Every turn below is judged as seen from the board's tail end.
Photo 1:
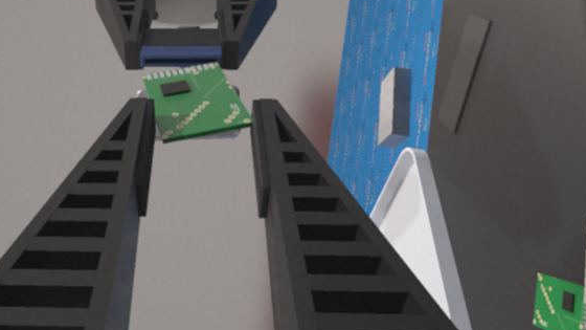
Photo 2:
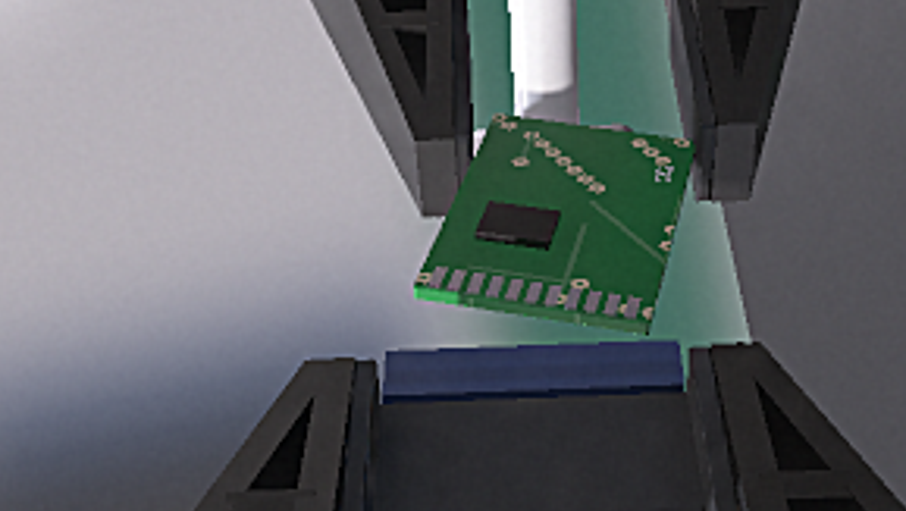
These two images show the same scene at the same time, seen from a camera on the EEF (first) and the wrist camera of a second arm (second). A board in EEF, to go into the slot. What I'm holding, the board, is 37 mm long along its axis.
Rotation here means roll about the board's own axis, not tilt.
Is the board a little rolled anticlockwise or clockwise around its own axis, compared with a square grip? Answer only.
Anticlockwise

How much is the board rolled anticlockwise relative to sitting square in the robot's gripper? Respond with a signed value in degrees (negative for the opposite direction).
+4
